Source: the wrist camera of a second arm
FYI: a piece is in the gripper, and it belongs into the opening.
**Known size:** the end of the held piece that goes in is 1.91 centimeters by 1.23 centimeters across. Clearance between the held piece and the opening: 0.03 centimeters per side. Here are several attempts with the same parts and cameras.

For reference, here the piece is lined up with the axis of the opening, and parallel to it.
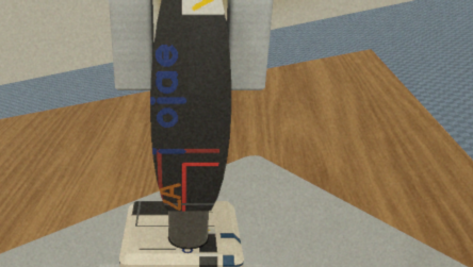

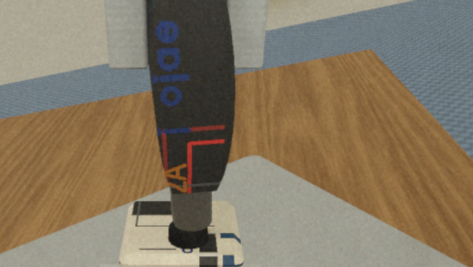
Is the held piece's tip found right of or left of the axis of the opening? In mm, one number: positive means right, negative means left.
1
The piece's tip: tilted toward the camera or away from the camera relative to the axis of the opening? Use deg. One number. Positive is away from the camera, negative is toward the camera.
0
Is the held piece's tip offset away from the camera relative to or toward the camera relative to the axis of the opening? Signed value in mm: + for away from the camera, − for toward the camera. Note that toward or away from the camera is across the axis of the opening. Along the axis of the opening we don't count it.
1

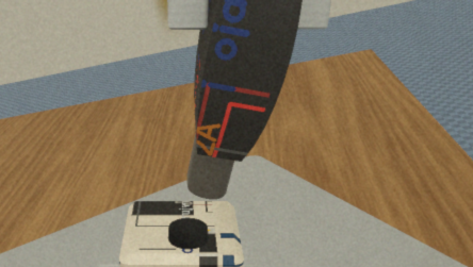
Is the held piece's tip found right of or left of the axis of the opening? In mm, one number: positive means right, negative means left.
5
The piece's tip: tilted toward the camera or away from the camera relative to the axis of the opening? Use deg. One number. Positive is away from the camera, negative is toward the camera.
0
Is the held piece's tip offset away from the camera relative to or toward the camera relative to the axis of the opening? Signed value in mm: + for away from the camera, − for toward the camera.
5

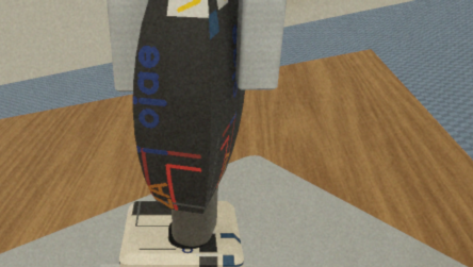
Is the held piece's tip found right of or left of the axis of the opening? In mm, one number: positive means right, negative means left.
2
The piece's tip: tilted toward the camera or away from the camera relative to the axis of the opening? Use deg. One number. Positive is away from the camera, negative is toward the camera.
3
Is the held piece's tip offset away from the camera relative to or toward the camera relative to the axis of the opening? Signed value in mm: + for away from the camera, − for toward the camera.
0

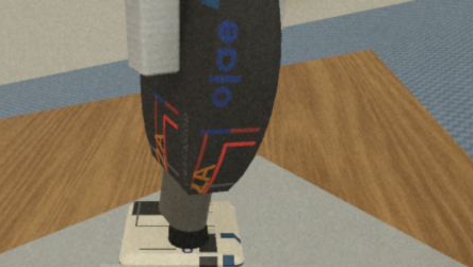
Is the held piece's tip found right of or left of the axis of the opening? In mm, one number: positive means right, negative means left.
-2
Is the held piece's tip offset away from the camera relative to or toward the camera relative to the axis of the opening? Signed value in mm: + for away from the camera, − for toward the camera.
0

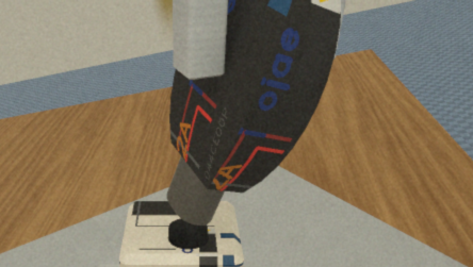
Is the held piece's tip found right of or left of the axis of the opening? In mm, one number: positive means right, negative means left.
0
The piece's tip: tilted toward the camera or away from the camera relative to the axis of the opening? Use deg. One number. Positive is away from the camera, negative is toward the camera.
0
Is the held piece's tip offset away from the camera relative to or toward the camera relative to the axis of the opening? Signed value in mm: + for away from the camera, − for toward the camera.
2

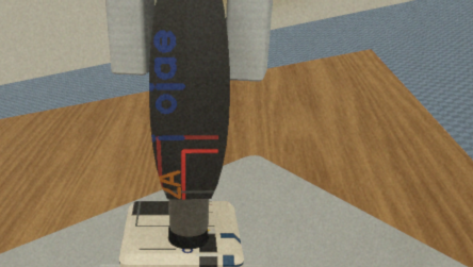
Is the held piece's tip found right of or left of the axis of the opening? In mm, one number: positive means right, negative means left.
0
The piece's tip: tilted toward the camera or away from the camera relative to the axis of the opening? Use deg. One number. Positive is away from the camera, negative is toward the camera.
0
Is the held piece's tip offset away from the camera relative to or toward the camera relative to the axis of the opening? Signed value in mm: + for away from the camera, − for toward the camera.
2

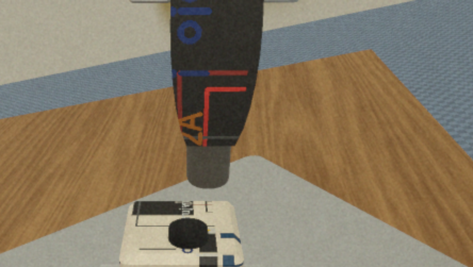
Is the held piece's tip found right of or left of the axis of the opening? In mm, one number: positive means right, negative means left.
6
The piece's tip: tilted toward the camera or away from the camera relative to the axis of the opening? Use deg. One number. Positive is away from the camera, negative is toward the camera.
4
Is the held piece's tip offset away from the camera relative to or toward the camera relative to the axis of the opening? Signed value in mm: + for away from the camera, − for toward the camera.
0
